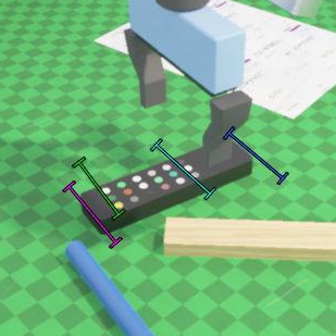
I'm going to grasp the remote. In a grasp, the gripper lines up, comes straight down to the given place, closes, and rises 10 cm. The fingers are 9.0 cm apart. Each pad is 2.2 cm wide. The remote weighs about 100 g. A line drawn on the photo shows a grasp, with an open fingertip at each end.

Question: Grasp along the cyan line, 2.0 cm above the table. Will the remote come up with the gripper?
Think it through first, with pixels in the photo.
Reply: Open fingertips: (156, 145) and (210, 193)
Way in: clear.
Between the pads: nothing. They close 0.2 cm short of it.
Answer: No.
